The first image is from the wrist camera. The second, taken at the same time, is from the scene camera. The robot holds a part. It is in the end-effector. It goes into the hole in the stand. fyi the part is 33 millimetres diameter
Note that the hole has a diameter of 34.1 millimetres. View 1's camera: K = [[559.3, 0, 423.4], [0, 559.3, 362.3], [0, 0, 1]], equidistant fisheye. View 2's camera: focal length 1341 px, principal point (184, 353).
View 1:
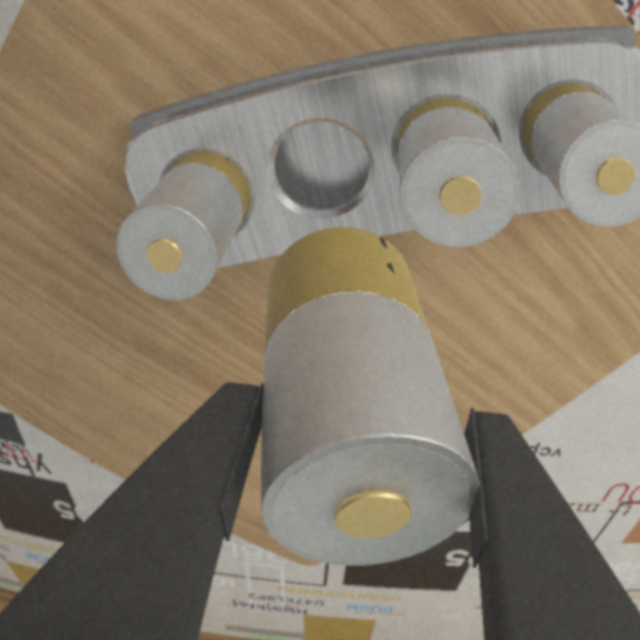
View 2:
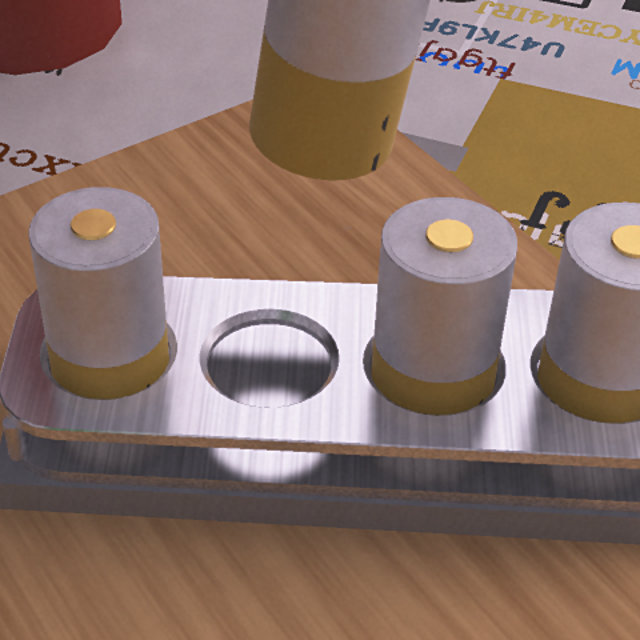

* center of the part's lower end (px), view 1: (339, 290)
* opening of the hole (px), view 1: (320, 169)
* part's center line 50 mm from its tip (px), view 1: (363, 456)
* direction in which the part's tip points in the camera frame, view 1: [-0.19, -0.63, 0.75]
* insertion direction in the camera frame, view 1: [-0.05, -0.64, 0.77]
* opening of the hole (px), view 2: (269, 356)
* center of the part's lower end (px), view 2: (320, 134)
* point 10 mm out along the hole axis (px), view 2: (269, 329)
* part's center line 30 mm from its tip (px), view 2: (343, 22)
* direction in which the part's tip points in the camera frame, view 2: [-0.09, 0.67, 0.74]
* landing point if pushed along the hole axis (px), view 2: (313, 369)
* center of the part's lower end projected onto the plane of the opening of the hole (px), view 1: (357, 174)
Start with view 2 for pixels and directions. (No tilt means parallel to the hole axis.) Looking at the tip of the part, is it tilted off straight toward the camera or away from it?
Away
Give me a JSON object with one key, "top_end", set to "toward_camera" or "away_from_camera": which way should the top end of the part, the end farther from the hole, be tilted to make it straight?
{"top_end": "away_from_camera"}
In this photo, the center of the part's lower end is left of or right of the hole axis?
right
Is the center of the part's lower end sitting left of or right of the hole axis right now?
right
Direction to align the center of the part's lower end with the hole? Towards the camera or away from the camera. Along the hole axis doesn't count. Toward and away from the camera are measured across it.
away
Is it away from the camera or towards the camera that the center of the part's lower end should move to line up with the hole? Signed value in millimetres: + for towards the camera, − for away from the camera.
-4.9
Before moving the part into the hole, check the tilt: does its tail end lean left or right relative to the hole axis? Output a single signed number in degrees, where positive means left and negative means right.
-8
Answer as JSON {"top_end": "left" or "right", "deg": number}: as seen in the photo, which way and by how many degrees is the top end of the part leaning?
{"top_end": "right", "deg": 8}
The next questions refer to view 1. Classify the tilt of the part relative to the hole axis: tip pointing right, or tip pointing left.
left
